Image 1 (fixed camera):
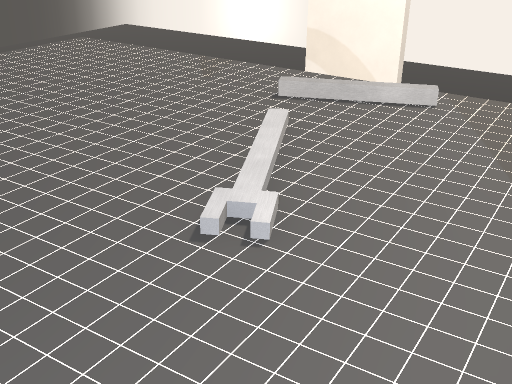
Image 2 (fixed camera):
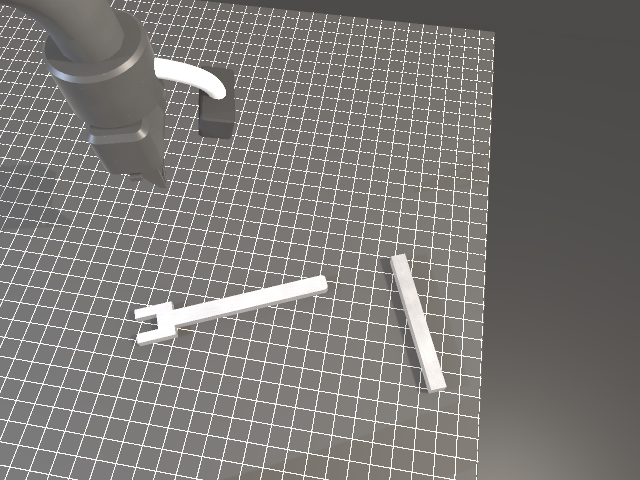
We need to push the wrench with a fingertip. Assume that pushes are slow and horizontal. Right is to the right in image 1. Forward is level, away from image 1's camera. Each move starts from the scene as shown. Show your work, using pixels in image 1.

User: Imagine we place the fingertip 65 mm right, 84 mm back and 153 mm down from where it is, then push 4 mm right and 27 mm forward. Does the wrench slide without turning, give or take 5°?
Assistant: Center of mass: [259, 163]
Path: [238, 225] to [246, 204]
Looking along the push, its line passes 1 mm right of the center of mass.
That leaves almost no lever to turn it.
Answer: Yes

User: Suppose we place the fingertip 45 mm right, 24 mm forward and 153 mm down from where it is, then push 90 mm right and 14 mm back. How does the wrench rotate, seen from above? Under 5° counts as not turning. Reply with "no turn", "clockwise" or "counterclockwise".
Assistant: Center of mass: [259, 163]
Path: [215, 157] to [337, 165]
Looking along the push, its line passes 10 mm left of the center of mass.
Pushing on the left turns it clockwise.
Answer: clockwise
